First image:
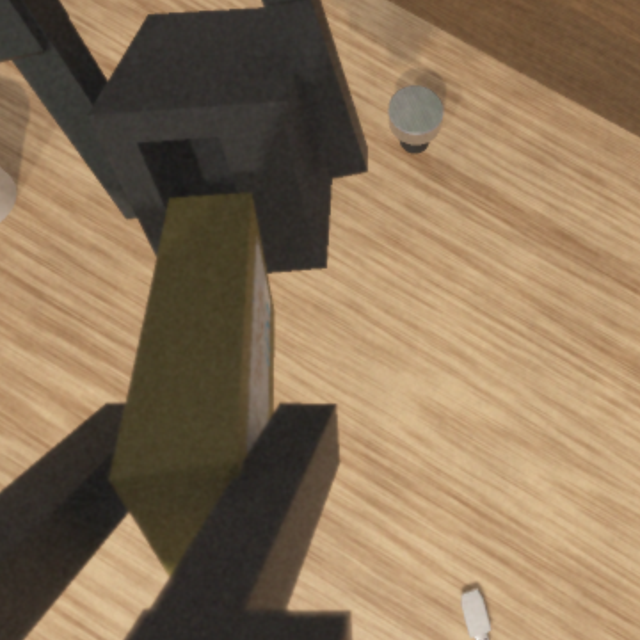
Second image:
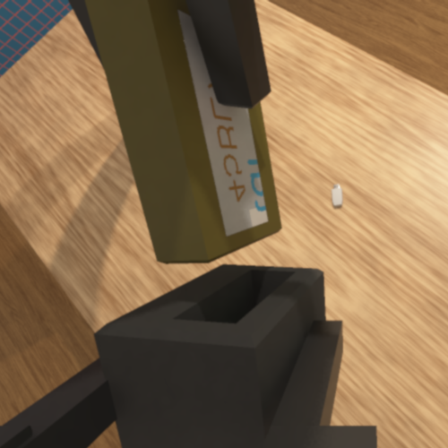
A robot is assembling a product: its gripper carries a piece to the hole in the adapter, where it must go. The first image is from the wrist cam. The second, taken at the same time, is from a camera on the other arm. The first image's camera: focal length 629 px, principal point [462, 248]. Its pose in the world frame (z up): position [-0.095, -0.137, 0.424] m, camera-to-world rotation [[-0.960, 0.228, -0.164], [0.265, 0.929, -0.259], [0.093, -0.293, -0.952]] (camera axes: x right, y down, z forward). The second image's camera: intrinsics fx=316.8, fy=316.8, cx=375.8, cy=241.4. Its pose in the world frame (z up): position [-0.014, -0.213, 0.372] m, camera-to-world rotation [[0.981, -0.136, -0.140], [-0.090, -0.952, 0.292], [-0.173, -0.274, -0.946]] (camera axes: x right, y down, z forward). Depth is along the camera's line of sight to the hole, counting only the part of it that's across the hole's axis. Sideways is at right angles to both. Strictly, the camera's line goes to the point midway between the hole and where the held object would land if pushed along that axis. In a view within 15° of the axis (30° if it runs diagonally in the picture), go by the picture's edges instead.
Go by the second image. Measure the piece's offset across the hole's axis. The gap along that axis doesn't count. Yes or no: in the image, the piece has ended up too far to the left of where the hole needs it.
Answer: Yes
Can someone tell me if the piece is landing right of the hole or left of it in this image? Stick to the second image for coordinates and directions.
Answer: It's landing left of it.
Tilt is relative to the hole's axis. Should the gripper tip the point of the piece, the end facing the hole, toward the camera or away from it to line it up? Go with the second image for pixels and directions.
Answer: Away from it
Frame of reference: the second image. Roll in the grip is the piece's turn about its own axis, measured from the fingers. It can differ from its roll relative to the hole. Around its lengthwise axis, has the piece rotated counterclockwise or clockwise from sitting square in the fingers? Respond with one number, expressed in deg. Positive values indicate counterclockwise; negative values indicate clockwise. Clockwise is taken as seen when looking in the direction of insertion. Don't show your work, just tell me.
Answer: -5
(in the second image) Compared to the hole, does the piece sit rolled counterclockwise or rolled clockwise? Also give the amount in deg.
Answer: Clockwise, 5 degrees
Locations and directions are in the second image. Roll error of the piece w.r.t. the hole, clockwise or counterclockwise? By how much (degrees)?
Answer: Clockwise, 5 degrees
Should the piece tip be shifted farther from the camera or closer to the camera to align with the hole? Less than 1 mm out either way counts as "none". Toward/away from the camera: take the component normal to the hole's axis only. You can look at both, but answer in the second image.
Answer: Closer
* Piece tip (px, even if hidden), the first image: [227, 256]
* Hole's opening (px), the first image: [203, 207]
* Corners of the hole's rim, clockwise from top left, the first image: [136, 142], [218, 136], [260, 261], [191, 267]
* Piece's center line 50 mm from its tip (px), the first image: [207, 473]
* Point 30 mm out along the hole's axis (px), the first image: [174, 309]
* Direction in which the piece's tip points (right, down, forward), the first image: [-0.21, -0.66, 0.72]
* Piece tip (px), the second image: [230, 245]
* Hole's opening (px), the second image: [244, 291]
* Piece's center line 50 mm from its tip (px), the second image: [189, 54]
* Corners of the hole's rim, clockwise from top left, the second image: [172, 319], [250, 269], [296, 271], [236, 323]
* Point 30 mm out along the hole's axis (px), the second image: [233, 184]
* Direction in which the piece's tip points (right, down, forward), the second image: [0.09, 0.97, 0.24]
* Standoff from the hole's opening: 12 mm
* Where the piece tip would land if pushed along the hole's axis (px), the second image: [234, 284]
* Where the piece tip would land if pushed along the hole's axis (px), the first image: [235, 220]
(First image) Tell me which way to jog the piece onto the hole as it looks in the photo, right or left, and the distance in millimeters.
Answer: Left, 7 millimeters
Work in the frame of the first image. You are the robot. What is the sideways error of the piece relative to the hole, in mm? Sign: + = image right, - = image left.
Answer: +7 mm
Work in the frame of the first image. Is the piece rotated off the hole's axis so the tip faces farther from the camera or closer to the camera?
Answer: Farther
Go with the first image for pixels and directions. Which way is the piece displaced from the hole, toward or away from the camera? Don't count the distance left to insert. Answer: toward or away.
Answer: away
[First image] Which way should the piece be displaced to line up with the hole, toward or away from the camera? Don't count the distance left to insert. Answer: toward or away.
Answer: toward
